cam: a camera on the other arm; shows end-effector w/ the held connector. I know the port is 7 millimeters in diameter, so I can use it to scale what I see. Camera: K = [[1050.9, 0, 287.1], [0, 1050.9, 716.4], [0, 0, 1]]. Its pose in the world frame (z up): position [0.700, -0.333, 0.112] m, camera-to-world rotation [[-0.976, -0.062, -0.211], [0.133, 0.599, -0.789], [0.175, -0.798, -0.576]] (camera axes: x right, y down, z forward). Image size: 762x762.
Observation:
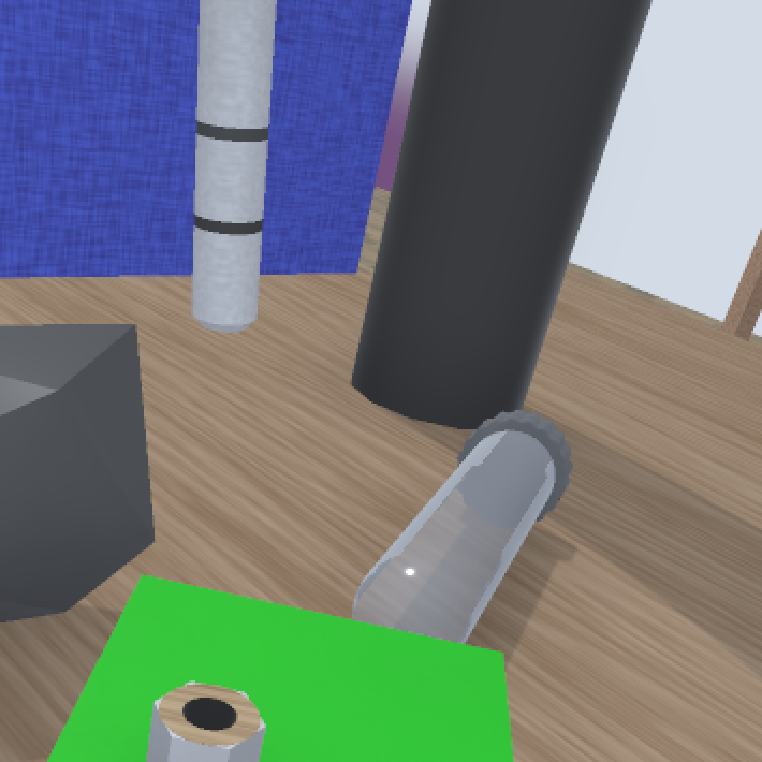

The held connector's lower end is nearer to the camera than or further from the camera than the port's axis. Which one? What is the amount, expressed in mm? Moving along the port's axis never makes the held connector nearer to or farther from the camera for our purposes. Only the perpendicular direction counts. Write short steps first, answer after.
Tip at (223, 325), port at (209, 713)
Gap along the axis ≈ 47.8 mm
Pushed straight in, it lands at (169, 714)
Its miss has a component of 6.7 px nearer to the camera
Scale that way ≈ 4.71 px/mm
Offset = 6.7 / 4.71 = 1.4 mm
So: 1.4 mm nearer
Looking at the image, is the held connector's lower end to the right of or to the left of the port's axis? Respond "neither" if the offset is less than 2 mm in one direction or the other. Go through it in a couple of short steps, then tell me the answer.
Tip at (223, 325), port at (209, 713)
Gap along the axis ≈ 47.8 mm
Pushed straight in, it lands at (169, 714)
Its miss has a component of 39.5 px to the left
Scale that way ≈ 8.03 px/mm
Offset = 39.5 / 8.03 = 4.9 mm
So: left
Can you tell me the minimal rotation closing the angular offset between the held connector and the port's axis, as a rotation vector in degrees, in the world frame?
[0, -6, 0]
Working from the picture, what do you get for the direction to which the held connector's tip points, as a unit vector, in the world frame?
[-0.10, -0.01, -1.00]
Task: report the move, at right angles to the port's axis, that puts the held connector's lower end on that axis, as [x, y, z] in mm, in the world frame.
[-5.1, -0.7, 0.0]
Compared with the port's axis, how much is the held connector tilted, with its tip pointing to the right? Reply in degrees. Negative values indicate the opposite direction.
5
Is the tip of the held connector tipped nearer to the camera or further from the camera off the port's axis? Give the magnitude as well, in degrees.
1° further
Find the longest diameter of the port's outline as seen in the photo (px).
55
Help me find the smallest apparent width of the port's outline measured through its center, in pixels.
32
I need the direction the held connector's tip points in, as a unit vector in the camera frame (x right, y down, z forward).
[-0.08, 0.80, 0.60]
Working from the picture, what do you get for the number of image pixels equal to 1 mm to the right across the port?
8.0
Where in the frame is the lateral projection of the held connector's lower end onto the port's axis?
(273, 330)
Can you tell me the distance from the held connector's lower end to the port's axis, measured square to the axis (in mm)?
5.1
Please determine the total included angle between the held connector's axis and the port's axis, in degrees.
6
